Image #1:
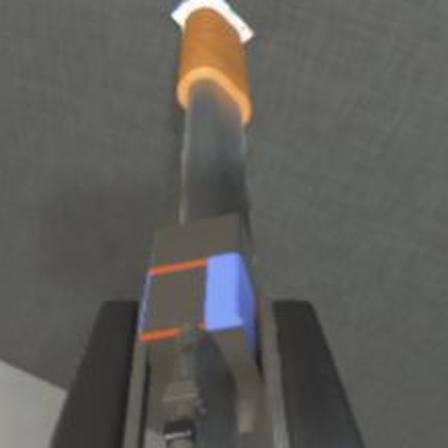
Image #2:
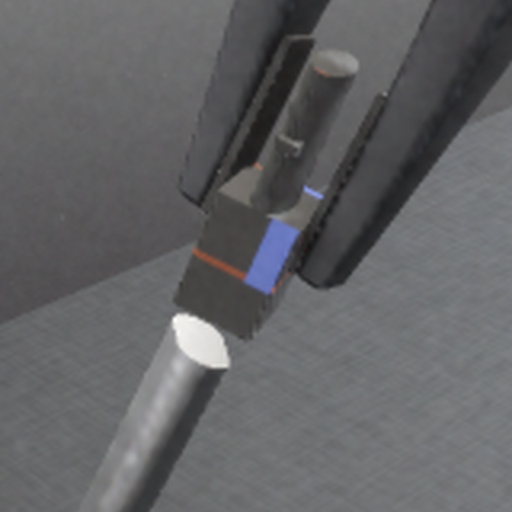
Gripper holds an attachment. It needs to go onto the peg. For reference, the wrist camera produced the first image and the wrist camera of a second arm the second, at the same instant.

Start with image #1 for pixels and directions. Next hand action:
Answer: Swing the attachment's back end 3° right, pivoting on its leading end. Turn it 26° counterclockwise, as seen from its back end. Shift the attachment 1 mm right and 5 mm to the far side. Then push it straight on.
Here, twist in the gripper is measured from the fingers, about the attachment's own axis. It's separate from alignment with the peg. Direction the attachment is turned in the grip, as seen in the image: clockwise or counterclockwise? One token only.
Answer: counterclockwise
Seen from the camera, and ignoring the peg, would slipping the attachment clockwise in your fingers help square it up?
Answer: Yes
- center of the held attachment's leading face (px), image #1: (213, 270)
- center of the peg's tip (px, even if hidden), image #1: (217, 267)
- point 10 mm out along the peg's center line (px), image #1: (218, 313)
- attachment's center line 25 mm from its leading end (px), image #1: (206, 421)
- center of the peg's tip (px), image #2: (201, 341)
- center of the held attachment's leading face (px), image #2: (227, 303)
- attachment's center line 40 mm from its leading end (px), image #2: (333, 67)
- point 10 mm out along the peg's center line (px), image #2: (228, 288)
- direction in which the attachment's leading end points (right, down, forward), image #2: [-0.36, 0.77, 0.52]
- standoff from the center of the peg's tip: 6 mm
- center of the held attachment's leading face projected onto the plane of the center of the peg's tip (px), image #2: (211, 334)
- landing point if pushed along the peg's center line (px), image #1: (213, 244)
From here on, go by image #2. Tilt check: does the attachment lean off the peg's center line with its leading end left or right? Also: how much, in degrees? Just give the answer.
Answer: right, 3°
